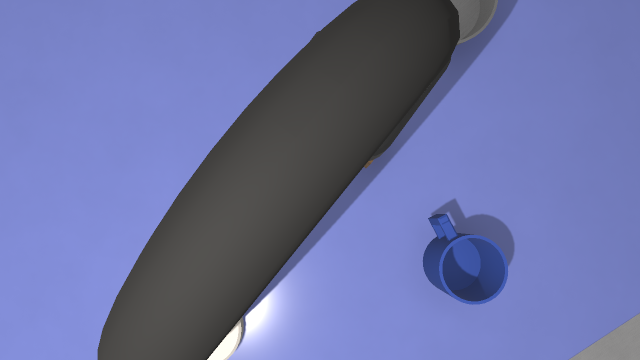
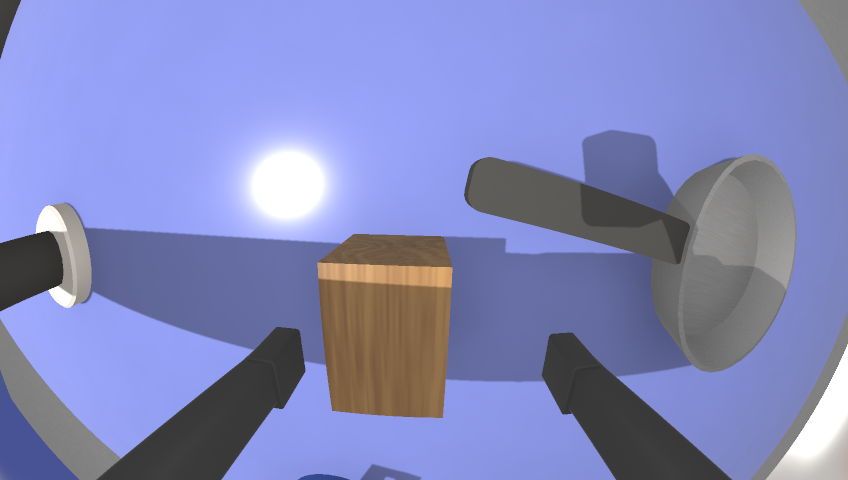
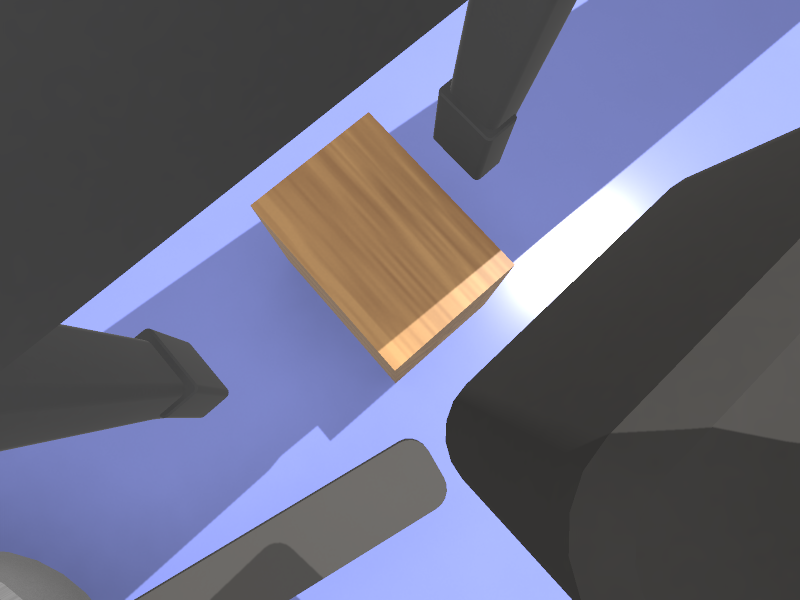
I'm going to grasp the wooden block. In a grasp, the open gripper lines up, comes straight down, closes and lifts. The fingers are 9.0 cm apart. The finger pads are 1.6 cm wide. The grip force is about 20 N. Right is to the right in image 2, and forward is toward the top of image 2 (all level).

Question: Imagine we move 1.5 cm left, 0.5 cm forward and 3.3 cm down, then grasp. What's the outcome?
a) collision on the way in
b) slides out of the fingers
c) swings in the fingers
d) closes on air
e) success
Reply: e

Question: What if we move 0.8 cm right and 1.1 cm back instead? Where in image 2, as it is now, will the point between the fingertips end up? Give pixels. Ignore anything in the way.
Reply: (444, 384)

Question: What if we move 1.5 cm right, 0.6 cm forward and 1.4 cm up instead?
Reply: (470, 364)

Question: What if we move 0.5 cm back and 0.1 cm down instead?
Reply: (423, 368)

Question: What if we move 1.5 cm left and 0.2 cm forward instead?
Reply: (382, 353)
